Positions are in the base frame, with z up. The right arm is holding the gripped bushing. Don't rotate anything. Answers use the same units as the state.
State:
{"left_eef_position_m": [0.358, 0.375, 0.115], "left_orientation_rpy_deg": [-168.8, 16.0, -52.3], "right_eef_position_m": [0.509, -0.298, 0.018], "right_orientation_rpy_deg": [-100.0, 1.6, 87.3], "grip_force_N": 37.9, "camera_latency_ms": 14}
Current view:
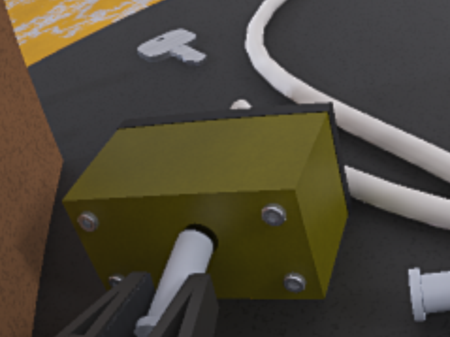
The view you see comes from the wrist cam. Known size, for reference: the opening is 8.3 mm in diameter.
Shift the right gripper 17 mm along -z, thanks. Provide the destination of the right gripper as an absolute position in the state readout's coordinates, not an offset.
[0.509, -0.298, 0.001]
